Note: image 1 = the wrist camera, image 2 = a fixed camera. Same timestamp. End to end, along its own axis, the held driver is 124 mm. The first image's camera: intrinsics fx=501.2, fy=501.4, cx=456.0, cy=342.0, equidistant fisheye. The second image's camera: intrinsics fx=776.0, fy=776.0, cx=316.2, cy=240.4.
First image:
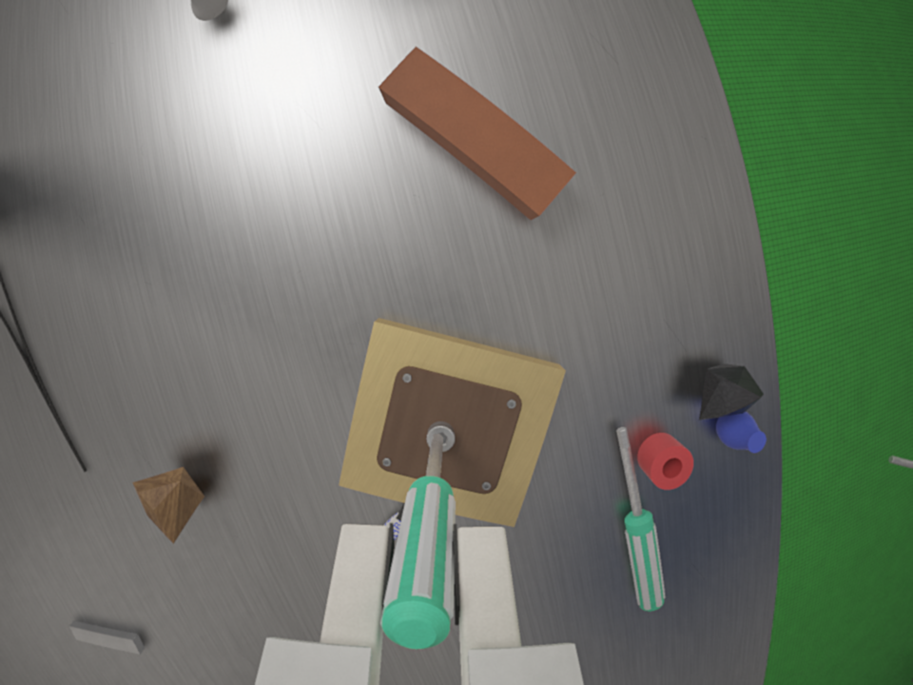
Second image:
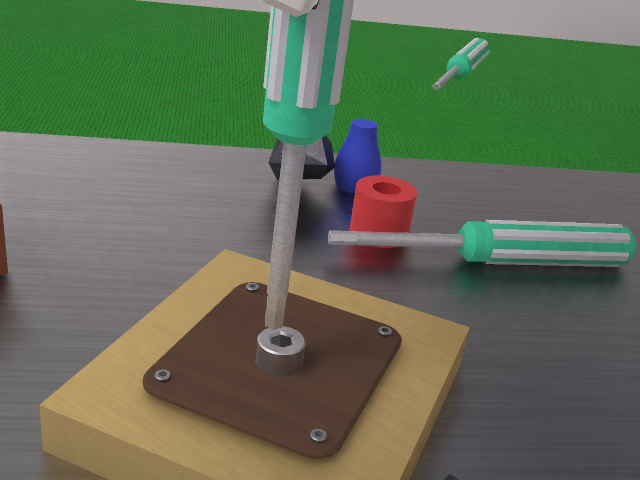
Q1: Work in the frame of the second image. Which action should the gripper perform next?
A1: Roll the held driver 4.4° counterclockwise, as seen from its back end. Shift the held driver 3 mm right and 1 mm farther from the camera. Then slide it straight in.
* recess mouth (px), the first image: x=440, y=439
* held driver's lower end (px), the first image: x=437, y=438
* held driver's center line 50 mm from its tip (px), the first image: x=431, y=489
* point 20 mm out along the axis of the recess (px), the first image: x=439, y=456
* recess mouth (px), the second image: x=281, y=339
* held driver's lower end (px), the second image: x=273, y=324
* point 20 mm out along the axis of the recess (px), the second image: x=289, y=274
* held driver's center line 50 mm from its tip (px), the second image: x=294, y=145
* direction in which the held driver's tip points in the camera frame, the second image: [-0.12, 0.86, 0.49]
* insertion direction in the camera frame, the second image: [-0.11, 0.87, 0.48]
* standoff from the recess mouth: 5 mm
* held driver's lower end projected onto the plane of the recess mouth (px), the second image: x=272, y=340
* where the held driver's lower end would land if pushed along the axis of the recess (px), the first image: x=437, y=434
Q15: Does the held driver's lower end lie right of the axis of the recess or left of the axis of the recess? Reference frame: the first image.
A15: left
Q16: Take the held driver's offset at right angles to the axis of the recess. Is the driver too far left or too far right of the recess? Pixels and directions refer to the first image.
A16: left
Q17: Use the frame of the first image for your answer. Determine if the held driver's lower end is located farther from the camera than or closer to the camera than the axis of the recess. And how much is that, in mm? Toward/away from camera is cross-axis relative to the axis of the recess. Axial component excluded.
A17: closer, 2 mm
